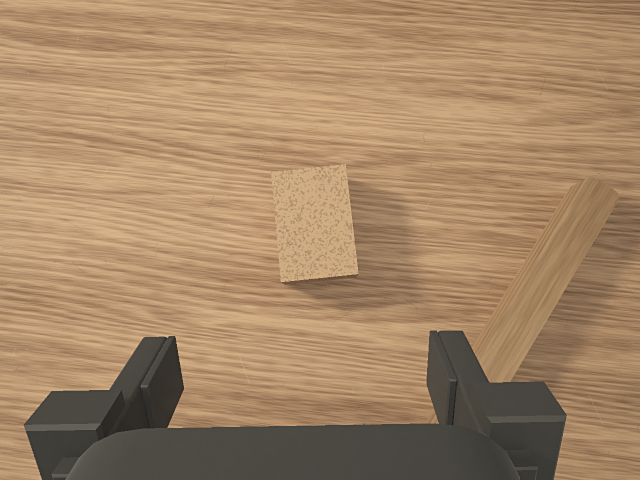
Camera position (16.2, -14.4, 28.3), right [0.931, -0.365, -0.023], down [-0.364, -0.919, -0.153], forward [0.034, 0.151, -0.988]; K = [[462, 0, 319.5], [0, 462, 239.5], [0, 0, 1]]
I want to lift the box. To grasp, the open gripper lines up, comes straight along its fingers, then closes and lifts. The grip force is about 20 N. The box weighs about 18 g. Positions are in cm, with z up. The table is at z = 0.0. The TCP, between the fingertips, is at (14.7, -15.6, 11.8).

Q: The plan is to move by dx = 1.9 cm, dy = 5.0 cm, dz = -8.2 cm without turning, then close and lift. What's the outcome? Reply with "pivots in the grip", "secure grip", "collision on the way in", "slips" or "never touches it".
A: never touches it

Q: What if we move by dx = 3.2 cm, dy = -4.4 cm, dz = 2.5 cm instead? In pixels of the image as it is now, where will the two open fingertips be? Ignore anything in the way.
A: (308, 477) and (613, 472)

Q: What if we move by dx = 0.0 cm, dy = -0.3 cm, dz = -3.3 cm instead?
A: (207, 360) and (413, 355)

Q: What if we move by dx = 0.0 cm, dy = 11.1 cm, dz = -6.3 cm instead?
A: (151, 144) and (316, 139)

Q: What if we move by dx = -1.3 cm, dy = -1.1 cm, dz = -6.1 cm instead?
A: (202, 380) and (384, 377)

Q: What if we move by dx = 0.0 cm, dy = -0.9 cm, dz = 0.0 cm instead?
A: (188, 387) and (437, 382)

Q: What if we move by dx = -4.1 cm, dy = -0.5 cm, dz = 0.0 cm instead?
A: (72, 420) and (322, 416)

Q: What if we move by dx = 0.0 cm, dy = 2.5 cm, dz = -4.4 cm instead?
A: (193, 298) and (385, 294)
